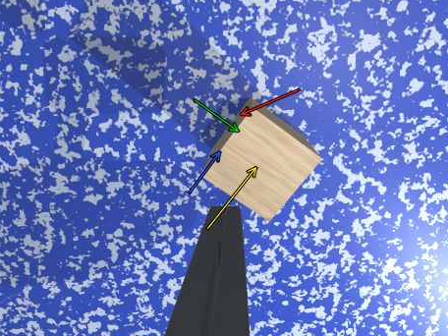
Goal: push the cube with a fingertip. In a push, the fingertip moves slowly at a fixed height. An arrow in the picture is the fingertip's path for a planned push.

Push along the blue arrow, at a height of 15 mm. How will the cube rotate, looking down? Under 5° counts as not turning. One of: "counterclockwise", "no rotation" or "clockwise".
clockwise
